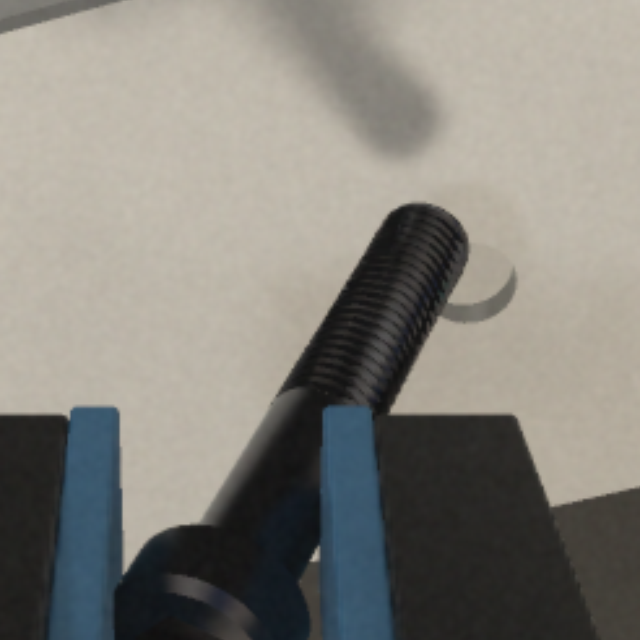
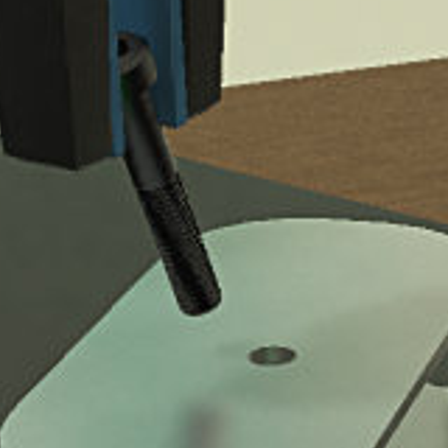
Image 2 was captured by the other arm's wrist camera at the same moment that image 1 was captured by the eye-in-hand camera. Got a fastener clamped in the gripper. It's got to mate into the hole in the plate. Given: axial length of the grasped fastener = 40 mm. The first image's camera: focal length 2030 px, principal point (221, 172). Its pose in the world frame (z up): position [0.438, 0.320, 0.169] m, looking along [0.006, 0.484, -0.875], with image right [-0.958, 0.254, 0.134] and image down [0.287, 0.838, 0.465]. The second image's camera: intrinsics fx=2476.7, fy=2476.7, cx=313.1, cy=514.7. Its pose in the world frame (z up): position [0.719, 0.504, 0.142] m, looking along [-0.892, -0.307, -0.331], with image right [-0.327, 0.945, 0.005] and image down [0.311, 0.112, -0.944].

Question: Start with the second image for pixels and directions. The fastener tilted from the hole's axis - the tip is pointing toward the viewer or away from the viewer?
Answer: away

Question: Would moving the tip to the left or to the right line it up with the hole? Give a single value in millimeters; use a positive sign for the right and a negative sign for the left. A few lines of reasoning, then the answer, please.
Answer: Tip at (201, 302), hole at (272, 356)
Gap along the axis ≈ 7.5 mm
Pushed straight in, it lands at (204, 354)
Its miss has a component of 67.7 px to the left
Scale that way ≈ 7.62 px/mm
Offset = 67.7 / 7.62 = 8.9 mm
=> 8.9

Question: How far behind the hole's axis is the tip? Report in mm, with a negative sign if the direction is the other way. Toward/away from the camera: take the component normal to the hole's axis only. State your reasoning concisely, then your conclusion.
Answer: The second image: tip at (201, 302), hole at (272, 356)
The first image: tip at (425, 241), hole at (469, 283)
Let g be the gap along the axis, d the offset away from the second image's camera, and s the offset to the right in the second image
s ≈ -8.9 mm
In the second image it looks 7.4 mm out along the axis: 0.92 g + 0.39 d + 0.01 s = 7.4
In the first image it looks -2.2 mm across the axis (right is positive): 0.91 d + 0.41 s = -2.2
Solving: g = 7.5 mm, d = 1.6 mm
=> 1.6

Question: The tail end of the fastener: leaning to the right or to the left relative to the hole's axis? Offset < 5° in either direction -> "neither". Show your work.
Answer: Tip at (201, 302)
30 mm back along its center line: (134, 118)
If it were straight, that would be at (187, 78)
The difference has a component of 54.0 px to the left
At about 8.12 px/mm, that's 54.0 / 8.12 = 6.7 mm
Its tail end leans asin(6.7 / 30) = 13° that way, so its tip points to the right
=> left
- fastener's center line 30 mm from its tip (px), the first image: (259, 532)
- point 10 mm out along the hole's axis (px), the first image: (486, 370)
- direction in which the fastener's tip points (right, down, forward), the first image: [0.36, -0.46, 0.81]
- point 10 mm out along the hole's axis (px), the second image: (268, 284)
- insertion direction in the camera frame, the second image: [0.04, 0.89, 0.45]
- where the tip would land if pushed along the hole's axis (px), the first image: (416, 180)

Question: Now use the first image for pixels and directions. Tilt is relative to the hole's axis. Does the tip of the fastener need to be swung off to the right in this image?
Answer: No.

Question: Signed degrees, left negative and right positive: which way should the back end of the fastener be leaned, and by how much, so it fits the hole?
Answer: +21°

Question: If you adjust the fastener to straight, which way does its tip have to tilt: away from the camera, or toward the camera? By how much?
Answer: Toward the camera, 5 degrees
